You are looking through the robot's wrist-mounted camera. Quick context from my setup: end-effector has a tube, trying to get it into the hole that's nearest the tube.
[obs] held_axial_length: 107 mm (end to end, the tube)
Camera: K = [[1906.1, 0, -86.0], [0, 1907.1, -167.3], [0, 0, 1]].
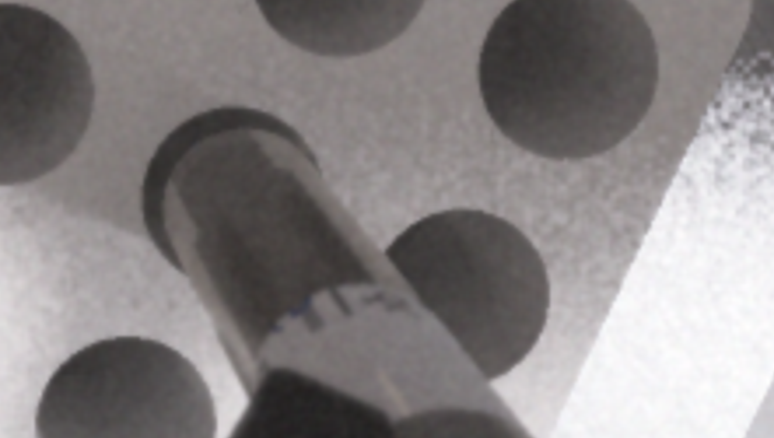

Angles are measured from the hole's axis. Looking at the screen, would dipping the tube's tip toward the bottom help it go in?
Yes
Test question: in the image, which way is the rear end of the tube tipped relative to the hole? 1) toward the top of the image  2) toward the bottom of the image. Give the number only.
2
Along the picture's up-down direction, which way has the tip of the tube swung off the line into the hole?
Upward
